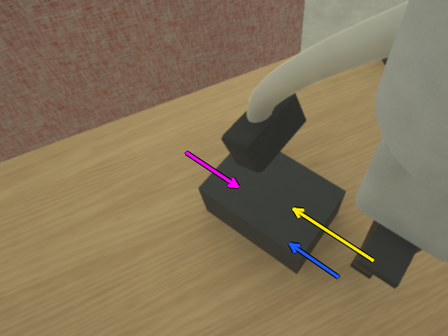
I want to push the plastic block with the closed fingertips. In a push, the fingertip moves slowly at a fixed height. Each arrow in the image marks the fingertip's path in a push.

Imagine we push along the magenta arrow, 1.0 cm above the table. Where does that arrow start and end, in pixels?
From [186, 153] to [237, 186]

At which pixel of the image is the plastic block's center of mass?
[272, 201]

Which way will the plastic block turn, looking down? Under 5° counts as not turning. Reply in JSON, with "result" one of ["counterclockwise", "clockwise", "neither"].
{"result": "neither"}
